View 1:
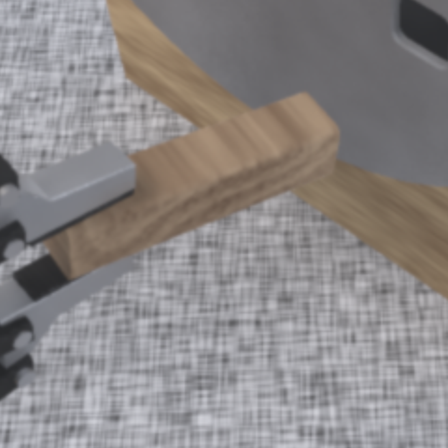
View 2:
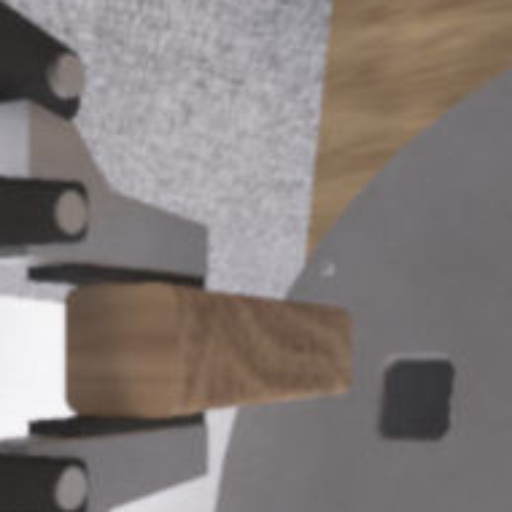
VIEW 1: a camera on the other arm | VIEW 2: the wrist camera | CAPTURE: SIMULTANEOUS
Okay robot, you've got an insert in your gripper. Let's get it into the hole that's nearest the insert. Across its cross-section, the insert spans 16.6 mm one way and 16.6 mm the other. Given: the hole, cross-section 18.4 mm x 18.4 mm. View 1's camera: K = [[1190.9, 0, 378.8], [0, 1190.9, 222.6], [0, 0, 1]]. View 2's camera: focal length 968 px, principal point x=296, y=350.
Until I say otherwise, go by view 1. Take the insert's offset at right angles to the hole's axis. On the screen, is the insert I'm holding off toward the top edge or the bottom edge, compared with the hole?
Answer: bottom
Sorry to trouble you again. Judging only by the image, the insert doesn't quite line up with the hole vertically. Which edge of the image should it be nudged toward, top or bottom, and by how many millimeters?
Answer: Top, 1 mm
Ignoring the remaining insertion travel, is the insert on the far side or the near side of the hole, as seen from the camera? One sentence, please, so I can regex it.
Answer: It is on the far side.
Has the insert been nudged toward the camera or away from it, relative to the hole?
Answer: Away from it
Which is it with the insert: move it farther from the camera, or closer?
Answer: Move it closer to the camera, 2 mm.
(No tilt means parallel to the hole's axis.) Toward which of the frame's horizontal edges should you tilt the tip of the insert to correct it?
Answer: Toward the top edge
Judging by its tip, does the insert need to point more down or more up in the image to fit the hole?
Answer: up
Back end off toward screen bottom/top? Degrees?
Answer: Toward screen top, 19°
